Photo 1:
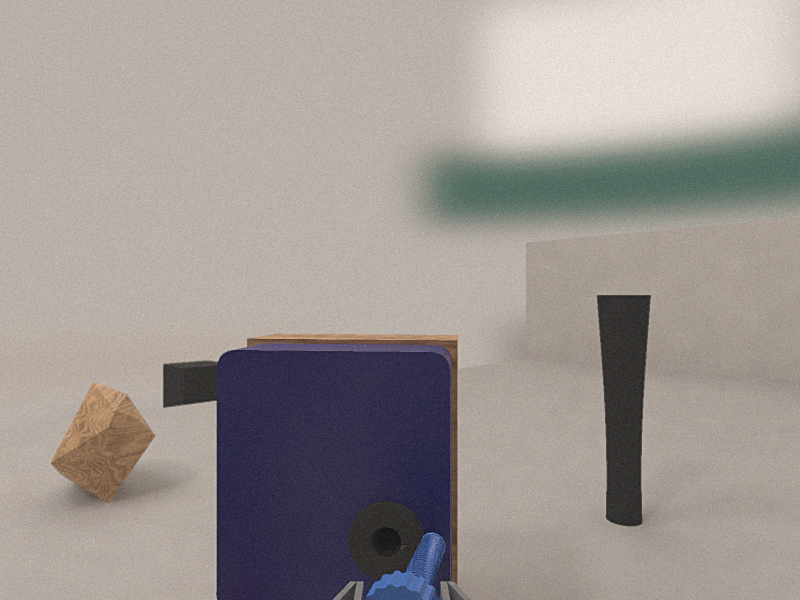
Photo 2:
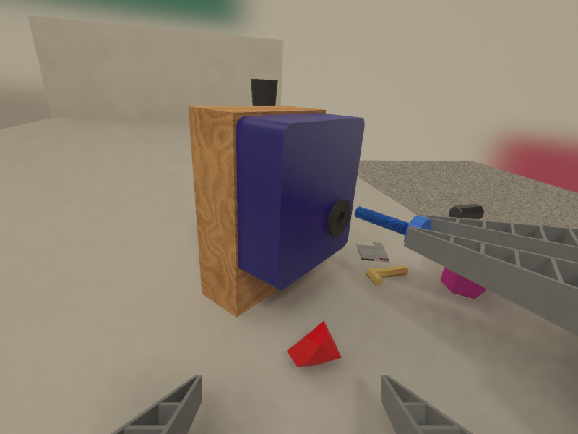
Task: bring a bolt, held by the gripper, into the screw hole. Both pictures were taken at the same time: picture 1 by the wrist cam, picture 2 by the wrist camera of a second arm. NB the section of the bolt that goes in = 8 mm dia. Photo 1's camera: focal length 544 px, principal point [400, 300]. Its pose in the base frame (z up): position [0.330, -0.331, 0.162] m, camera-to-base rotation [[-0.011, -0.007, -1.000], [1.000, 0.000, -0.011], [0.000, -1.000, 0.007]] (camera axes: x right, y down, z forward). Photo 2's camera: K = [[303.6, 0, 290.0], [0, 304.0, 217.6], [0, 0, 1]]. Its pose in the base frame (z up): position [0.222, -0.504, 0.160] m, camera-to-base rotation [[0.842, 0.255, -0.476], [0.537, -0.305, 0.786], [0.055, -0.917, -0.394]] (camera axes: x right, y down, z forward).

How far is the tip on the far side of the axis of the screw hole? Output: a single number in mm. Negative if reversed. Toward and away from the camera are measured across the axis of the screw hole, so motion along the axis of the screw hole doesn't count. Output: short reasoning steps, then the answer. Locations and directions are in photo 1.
Photo 1: tip at [433, 544], screw hole at [386, 543]
Photo 2: tip at [357, 211], screw hole at [341, 218]
Let g be the gap along the axis, d the offset away from photo 1's camera, and s the offset to the right in photo 1
s ≈ 14.2 mm
In photo 1 it looks -4.1 mm out along the axis: 0.42 g + 0.9 d - 0.08 s = -4.1
In photo 2 it looks 8.6 mm out along the axis: 0.91 g + 0.09 d + 0.41 s = 8.6
Solving: g = 3.5 mm, d = -4.9 mm
So: -4.9
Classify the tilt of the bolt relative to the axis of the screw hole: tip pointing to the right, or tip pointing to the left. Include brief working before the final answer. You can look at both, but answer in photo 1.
Tip at [433, 544]
30 mm back along its center line: [411, 595]
If it were straight, that would be at [426, 597]
The difference has a component of 14.9 px to the left
At about 4.03 px/mm, that's 14.9 / 4.03 = 3.7 mm
Its back end leans asin(3.7 / 30) = 7° that way, so its tip points to the right
So: Right
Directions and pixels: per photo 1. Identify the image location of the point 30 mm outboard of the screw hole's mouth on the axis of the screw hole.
[370, 593]
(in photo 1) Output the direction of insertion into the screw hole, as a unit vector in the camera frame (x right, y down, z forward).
[0.12, 0.01, 0.99]
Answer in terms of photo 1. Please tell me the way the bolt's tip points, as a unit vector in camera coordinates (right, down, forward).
[0.24, 0.01, 0.97]
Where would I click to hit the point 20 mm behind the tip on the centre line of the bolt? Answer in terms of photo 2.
[385, 221]
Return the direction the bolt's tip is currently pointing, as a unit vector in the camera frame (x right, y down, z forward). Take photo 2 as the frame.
[-0.70, -0.31, 0.64]
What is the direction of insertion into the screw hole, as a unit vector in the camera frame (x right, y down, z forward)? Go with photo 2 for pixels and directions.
[-0.78, -0.29, 0.56]
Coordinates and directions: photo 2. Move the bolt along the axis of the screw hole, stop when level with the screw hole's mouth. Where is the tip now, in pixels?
[352, 210]
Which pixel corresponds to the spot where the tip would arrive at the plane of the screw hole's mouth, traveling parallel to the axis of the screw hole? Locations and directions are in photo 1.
[433, 539]
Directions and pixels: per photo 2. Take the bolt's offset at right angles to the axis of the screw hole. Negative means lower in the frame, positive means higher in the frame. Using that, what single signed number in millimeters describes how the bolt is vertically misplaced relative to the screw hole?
+7.6 mm
